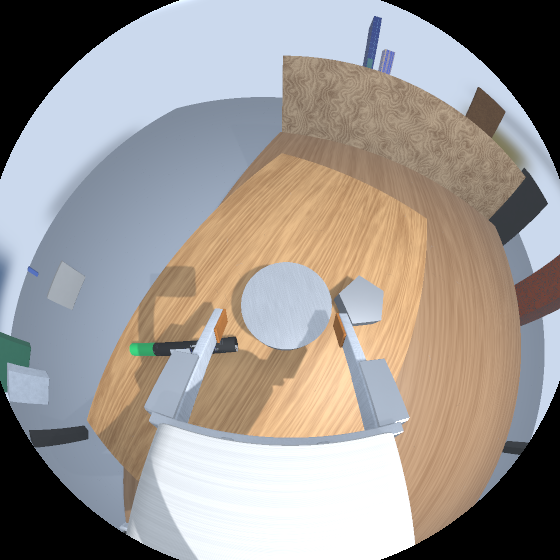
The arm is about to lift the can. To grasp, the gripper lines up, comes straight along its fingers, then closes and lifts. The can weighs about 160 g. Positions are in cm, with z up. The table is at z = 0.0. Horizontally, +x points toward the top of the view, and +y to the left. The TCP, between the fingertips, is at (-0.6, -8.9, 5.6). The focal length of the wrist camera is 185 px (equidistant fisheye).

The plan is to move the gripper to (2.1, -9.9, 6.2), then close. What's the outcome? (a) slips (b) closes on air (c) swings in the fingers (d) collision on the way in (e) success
b
